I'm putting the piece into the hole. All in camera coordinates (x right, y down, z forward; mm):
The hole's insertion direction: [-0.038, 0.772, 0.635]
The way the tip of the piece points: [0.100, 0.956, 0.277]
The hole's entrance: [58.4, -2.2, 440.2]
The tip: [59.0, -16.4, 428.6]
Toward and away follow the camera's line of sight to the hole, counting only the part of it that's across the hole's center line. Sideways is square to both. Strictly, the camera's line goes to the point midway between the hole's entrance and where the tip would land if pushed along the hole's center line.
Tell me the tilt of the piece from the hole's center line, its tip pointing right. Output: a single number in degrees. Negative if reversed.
12

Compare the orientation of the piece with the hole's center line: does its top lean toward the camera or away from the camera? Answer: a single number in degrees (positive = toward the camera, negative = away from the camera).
-22

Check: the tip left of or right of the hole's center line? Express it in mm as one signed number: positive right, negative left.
-0.1
